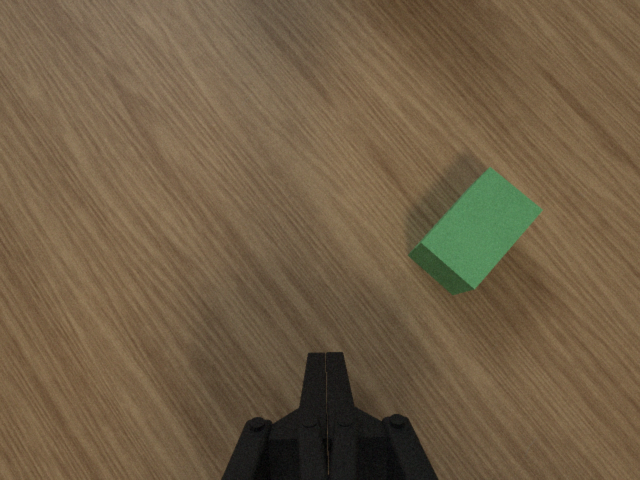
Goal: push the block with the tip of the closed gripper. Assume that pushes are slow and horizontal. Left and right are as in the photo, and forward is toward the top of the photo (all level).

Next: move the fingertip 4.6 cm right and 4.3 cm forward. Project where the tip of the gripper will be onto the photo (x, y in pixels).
(439, 264)

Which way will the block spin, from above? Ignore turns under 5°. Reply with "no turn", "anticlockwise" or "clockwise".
no turn

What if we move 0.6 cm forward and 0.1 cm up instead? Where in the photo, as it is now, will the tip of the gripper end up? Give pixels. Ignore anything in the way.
(326, 360)
